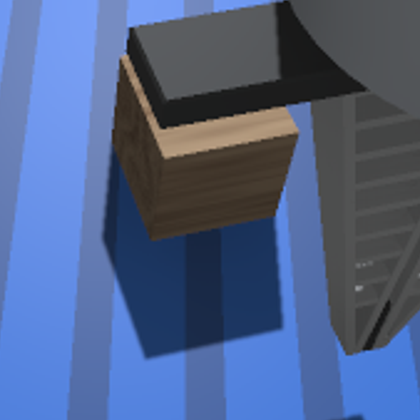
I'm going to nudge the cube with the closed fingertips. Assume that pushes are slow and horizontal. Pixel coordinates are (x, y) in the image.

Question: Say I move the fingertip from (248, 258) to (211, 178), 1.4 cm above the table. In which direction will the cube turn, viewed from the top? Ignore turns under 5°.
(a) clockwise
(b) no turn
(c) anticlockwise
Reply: b
